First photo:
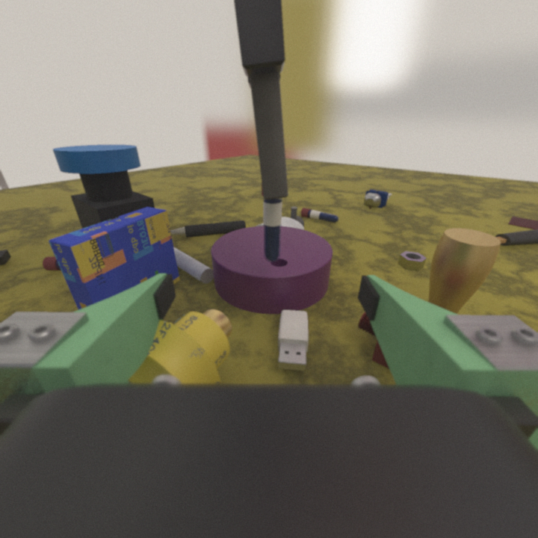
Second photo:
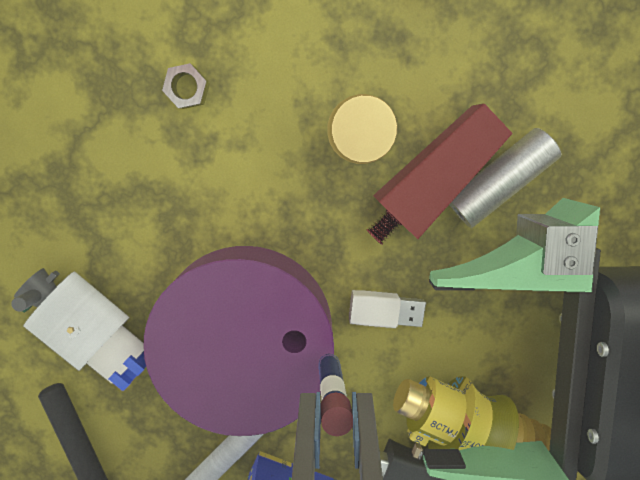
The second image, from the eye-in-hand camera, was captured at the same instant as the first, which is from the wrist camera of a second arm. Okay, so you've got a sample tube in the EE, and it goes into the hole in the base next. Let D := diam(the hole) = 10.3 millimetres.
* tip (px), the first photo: [271, 261]
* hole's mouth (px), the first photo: [279, 262]
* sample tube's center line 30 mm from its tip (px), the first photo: [272, 206]
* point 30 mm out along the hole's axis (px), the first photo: [280, 213]
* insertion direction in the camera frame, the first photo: [-0.01, 0.87, 0.49]
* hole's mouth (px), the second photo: [294, 341]
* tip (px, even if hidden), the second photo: [328, 359]
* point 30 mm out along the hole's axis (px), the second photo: [291, 375]
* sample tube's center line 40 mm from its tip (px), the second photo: [336, 413]
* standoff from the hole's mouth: 8.2 mm
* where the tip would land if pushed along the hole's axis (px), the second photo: [327, 351]
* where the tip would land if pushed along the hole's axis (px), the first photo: [271, 274]
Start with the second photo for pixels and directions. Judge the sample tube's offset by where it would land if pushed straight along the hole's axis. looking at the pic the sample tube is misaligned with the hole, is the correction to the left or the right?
to the left
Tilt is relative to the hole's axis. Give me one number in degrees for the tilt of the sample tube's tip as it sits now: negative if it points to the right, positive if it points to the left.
+2°
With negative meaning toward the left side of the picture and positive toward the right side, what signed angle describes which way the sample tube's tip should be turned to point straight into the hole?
+2°
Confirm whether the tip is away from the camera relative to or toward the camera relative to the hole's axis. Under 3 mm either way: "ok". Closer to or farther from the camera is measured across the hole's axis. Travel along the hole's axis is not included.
away
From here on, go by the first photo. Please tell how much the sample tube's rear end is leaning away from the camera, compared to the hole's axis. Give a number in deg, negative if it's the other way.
-2
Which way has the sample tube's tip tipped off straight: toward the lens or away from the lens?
Away from the lens, by 2°.
